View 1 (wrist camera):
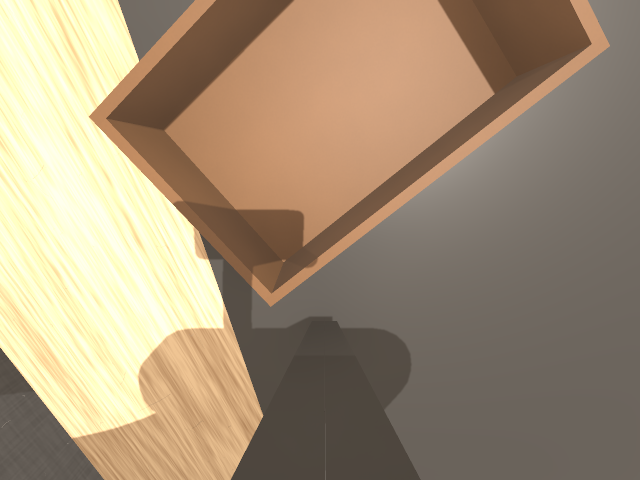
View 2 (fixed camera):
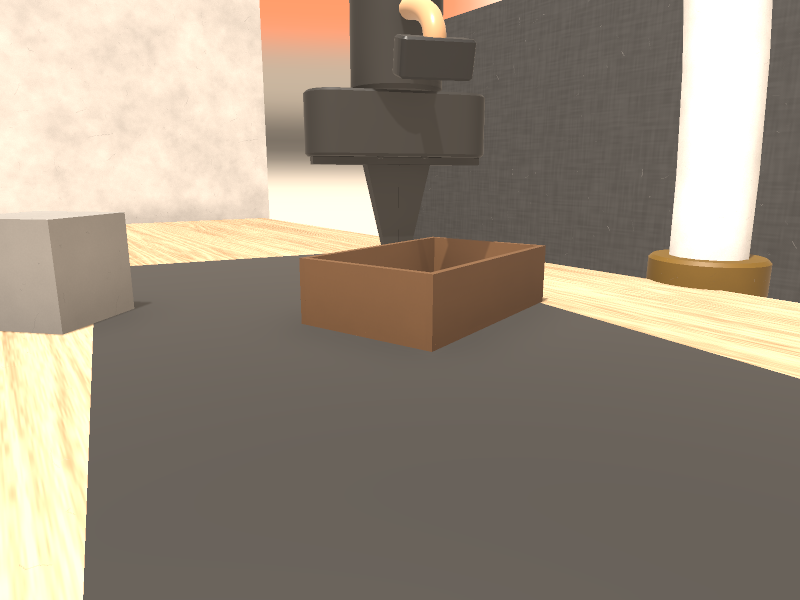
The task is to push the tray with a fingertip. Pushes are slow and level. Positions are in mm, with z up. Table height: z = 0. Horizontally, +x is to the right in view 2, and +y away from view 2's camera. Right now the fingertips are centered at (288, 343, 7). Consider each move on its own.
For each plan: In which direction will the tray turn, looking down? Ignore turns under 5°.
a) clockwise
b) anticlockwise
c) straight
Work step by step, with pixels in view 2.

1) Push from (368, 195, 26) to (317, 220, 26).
Center of mass: (432, 290)
Path: (539, 283) to (443, 275)
Looking along the push, its line passes 12 mm left of the center of mass.
Pushing on the left turns it clockwise.
Answer: a

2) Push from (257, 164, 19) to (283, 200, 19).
Center of mass: (432, 290)
Path: (331, 309) to (384, 294)
Looking along the push, its line passes 2 mm left of the center of mass.
That leaves almost no lever to turn it.
Answer: c

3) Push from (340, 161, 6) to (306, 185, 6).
Center of mass: (432, 290)
Path: (497, 336) to (427, 323)
Looking along the push, its line passes 45 mm left of the center of mass.
Pushing on the left turns it clockwise.
Answer: a

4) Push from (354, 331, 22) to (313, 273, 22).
Center of mass: (432, 290)
Path: (479, 256) to (431, 268)
Looking along the push, its line passes 20 mm right of the center of mass.
Pushing on the right turns it counterclockwise.
Answer: b

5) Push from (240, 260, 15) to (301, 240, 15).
Center of mass: (432, 290)
Path: (323, 281) to (415, 287)
The line of the push goes through the center of mass.
That leaves almost no lever to turn it.
Answer: c

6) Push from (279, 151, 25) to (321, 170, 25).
Center of mass: (432, 290)
Path: (373, 302) to (458, 294)
Looking along the push, its line passes 64 mm right of the center of mass.
Pushing on the right turns it counterclockwise.
Answer: b

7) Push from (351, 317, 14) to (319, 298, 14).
Center of mass: (432, 290)
Path: (478, 269) to (438, 273)
Looking along the push, its line passes 48 mm right of the center of mass.
Pushing on the right turns it counterclockwise.
Answer: b

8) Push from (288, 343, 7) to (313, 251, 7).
Center of mass: (432, 290)
Path: (395, 272) to (433, 296)
Looking along the push, its line passes 5 mm left of the center of mass.
Pushing on the left turns it clockwise.
Answer: a
